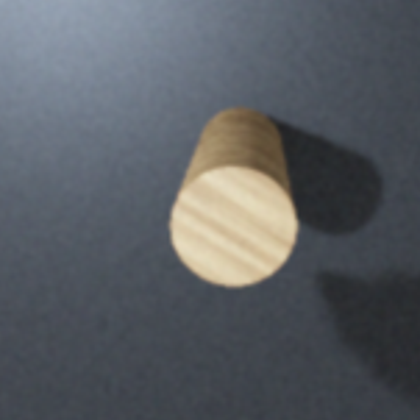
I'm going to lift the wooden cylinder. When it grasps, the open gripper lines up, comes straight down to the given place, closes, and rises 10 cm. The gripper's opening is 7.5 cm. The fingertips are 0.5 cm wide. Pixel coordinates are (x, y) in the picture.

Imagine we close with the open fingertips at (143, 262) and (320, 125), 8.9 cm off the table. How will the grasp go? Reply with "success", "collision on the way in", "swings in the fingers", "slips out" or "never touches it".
success
